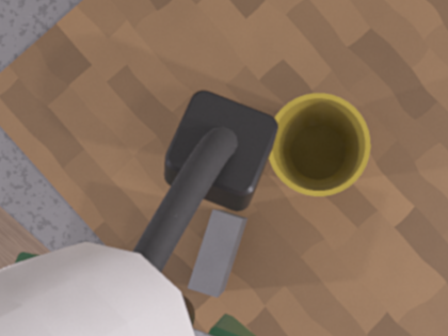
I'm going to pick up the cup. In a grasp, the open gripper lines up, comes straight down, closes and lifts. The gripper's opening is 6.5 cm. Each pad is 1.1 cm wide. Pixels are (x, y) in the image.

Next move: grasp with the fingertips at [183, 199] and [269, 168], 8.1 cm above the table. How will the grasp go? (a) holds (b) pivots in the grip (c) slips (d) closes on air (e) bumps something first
e
